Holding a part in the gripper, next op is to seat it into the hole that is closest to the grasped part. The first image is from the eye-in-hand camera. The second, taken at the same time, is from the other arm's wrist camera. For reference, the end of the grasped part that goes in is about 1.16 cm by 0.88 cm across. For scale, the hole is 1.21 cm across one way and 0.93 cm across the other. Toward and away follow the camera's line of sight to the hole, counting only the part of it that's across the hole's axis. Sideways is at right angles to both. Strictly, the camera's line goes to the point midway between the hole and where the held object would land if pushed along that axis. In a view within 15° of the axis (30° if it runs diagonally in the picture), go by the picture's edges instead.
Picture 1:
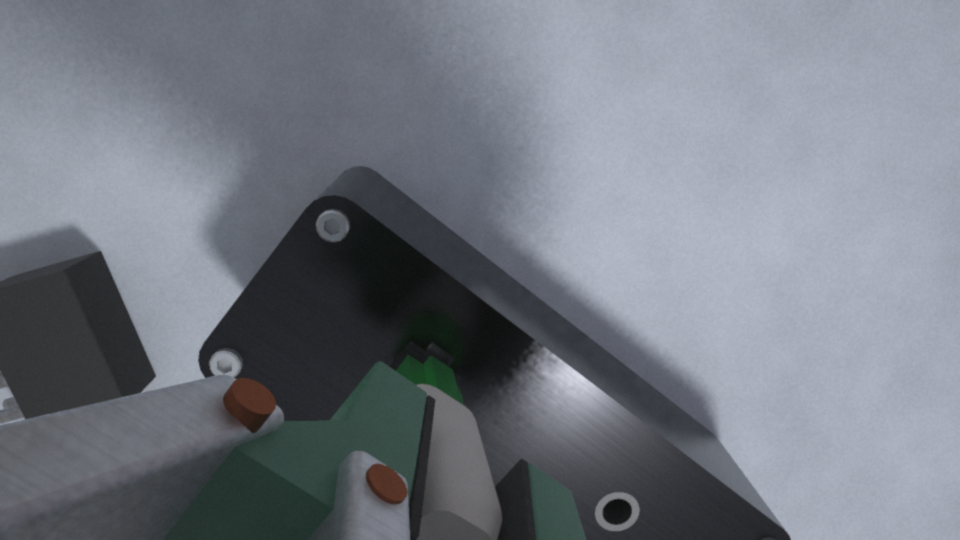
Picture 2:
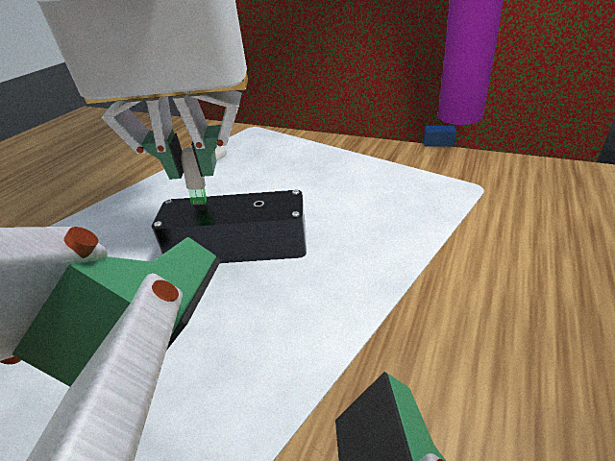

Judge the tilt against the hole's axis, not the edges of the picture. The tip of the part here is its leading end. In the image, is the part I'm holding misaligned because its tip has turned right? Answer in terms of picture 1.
No
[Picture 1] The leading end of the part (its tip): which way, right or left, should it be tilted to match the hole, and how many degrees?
Right, 5.4°
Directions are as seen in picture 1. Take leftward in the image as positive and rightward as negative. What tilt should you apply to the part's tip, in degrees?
-5.4°
